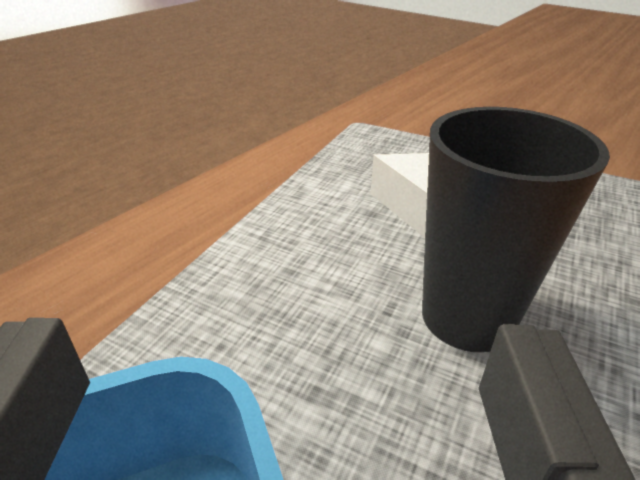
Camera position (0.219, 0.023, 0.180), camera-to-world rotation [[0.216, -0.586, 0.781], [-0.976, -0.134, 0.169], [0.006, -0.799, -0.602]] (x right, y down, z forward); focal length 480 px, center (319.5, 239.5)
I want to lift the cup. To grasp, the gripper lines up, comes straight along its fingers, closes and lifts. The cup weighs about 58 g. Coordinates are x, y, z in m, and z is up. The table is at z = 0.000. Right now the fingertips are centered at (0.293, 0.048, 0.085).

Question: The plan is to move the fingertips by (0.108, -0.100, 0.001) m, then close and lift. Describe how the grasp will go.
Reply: A finger hits the cup on the way in.

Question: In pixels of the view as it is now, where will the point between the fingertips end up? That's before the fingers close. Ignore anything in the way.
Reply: (605, 183)

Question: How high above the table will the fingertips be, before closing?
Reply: 0.086 m
